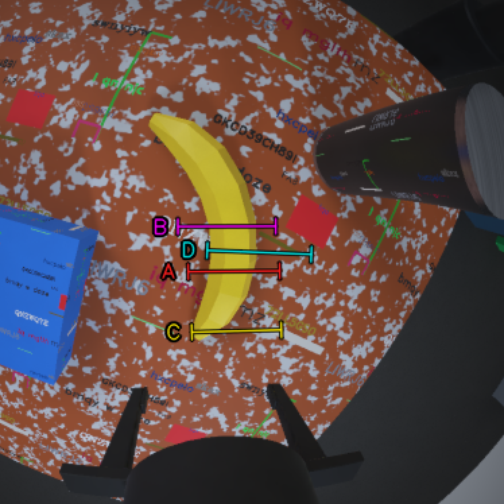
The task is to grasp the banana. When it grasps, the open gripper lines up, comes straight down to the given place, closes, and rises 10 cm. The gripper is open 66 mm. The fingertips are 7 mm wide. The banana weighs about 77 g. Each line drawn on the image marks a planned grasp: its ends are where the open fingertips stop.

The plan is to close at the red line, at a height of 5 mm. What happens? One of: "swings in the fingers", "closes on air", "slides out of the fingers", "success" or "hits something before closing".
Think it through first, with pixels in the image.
Open fingertips: (188, 271) and (279, 270)
Way in: clear.
The fingers overlap it by 22 mm from their tips.
Width at the pads: 30 mm
Once gripped, the pads press on it about 5° from head-on.
Weight: about 77 g
Center of mass: (219, 225), 33 mm horizontally from the middle of where it's gripped
The pads can hold that.
Answer: success
